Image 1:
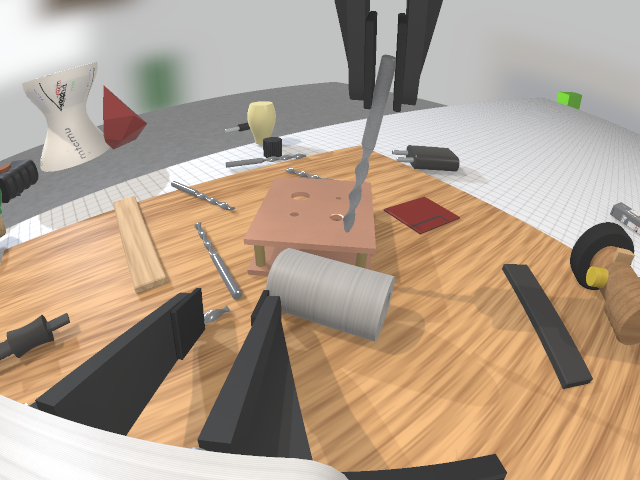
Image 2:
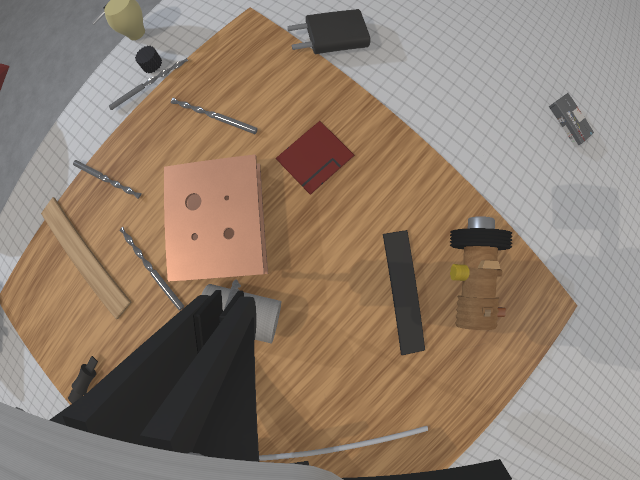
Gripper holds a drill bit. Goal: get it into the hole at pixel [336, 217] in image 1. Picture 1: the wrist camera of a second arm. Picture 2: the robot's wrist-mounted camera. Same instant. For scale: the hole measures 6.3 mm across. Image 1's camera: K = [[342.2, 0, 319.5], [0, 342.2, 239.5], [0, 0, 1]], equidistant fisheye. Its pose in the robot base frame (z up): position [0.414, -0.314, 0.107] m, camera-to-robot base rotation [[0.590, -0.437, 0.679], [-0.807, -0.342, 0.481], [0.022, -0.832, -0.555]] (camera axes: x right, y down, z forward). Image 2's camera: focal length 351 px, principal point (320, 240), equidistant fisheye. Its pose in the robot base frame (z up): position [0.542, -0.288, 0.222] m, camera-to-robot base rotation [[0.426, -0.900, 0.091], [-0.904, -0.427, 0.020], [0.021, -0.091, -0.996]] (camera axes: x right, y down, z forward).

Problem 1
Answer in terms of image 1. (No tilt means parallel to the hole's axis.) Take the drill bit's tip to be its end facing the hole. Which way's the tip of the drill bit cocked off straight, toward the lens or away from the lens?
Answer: Away
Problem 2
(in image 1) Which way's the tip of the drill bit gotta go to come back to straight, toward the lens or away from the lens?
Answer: Toward
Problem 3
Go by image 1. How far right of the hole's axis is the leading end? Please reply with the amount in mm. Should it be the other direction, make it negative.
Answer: 4.9
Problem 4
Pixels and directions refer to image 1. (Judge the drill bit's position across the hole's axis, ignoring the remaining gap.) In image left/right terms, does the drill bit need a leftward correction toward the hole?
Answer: Yes
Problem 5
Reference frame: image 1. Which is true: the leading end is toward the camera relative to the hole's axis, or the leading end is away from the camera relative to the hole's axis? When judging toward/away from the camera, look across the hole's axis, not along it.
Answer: toward
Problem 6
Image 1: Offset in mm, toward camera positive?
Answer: 29.5 mm
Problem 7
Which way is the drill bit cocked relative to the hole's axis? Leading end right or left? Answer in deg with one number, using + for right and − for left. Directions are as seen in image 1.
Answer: -8
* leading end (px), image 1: (346, 228)
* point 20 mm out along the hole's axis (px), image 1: (338, 180)
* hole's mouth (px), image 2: (228, 233)
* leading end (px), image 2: (236, 283)
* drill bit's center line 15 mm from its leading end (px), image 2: (235, 289)
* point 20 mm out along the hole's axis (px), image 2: (219, 229)
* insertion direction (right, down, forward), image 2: [-0.02, 0.09, 1.00]
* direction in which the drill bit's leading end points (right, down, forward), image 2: [-0.17, -0.10, 0.98]
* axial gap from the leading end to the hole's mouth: 11.8 mm
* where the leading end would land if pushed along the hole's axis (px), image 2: (241, 282)
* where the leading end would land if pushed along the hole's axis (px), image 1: (344, 251)
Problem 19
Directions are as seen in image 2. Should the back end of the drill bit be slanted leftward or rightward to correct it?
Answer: It should be slanted leftward.
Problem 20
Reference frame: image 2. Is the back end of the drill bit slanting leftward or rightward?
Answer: It slants rightward.
